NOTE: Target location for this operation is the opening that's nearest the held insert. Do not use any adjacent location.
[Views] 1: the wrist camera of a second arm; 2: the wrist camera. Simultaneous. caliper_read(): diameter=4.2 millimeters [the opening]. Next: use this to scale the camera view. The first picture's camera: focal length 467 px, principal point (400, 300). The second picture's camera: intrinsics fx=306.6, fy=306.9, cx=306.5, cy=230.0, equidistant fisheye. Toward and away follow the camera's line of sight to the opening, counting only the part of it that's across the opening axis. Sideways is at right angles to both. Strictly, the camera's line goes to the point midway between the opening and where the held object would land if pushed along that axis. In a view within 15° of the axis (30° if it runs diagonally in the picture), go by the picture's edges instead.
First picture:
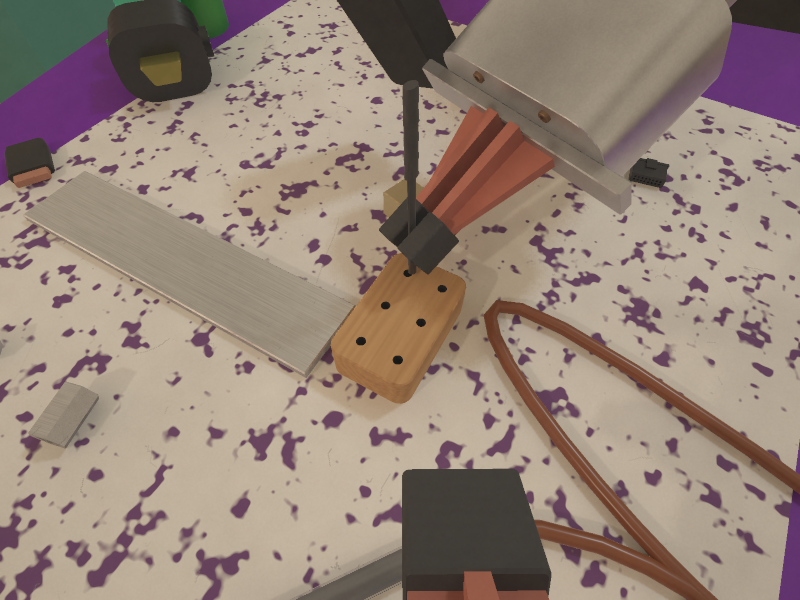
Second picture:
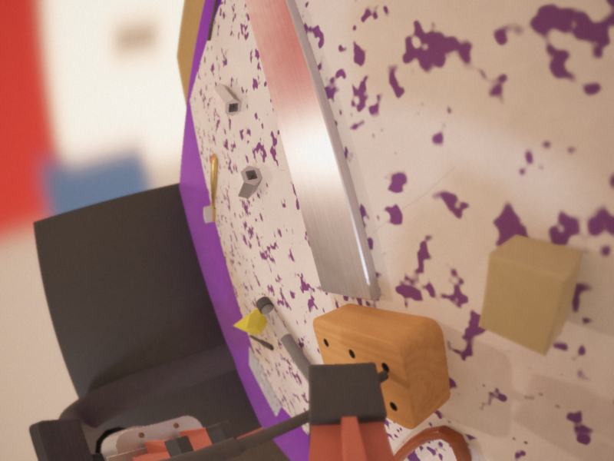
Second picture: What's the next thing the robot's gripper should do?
Swing the held insert's back end 5° away from the viewer, pivoting on its tip. Move the held insert 2 mm toward the top of the picture. Then guide it straight in.
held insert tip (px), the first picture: (412, 271)
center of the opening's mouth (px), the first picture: (407, 273)
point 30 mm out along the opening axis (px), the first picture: (409, 228)
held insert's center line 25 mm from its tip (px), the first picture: (412, 230)
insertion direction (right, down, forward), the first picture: [-0.01, 0.55, 0.83]
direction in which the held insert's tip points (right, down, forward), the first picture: [0.03, 0.62, 0.78]
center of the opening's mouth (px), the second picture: (385, 367)
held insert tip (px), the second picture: (385, 374)
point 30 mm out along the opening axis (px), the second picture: (309, 411)
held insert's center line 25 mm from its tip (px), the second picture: (323, 408)
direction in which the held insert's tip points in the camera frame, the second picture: [0.85, -0.17, 0.50]
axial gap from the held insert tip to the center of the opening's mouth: 1 mm
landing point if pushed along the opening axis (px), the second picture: (388, 372)
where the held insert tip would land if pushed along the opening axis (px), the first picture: (412, 273)
